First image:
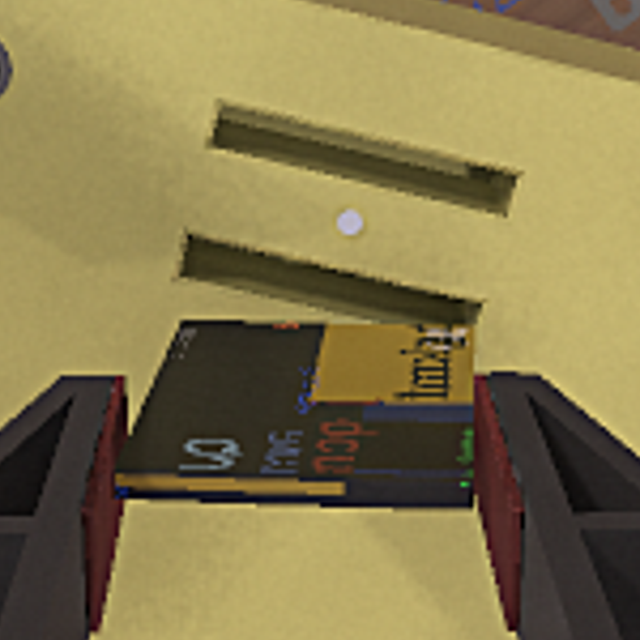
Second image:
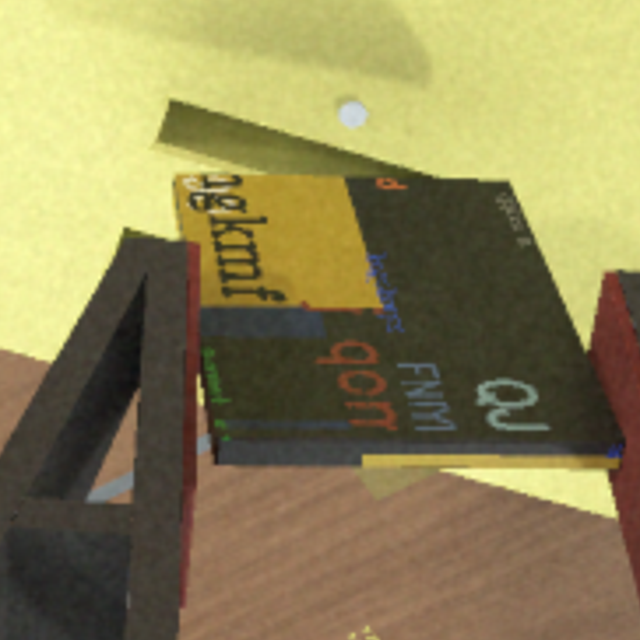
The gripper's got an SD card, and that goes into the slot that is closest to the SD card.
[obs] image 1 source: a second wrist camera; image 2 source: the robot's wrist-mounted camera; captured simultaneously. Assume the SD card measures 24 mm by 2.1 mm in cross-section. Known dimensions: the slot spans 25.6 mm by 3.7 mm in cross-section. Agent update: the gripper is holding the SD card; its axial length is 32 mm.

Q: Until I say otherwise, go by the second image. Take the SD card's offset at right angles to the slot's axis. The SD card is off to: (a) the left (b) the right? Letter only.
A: b
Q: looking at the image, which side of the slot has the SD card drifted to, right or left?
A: right
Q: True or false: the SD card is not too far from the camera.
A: True
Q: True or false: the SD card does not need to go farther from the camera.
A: False
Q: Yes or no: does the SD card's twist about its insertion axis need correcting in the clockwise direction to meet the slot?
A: Yes
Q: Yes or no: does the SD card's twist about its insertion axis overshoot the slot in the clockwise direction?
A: No
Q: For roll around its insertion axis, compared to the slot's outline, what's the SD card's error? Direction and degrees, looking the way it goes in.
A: Counterclockwise 14°
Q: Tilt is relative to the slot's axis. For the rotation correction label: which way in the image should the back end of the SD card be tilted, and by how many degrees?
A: Left, 6°
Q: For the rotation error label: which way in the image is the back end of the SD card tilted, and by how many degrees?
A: Right, 6°
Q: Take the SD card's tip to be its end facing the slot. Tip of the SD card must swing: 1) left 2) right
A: 2
